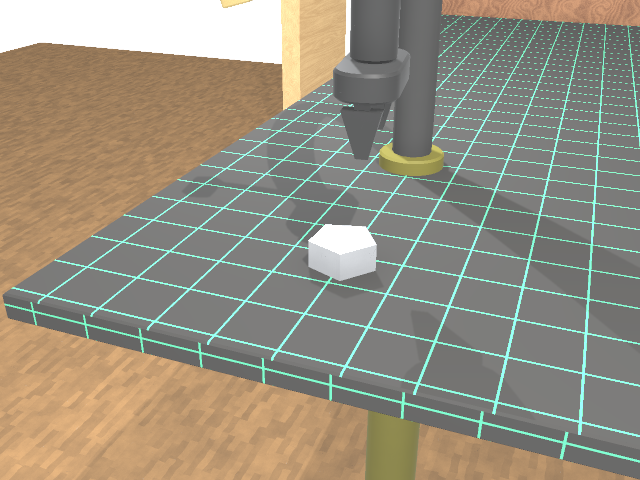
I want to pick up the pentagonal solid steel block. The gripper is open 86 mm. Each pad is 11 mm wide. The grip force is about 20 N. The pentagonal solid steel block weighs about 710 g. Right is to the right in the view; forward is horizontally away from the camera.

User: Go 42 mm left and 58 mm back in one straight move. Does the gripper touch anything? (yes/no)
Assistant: no
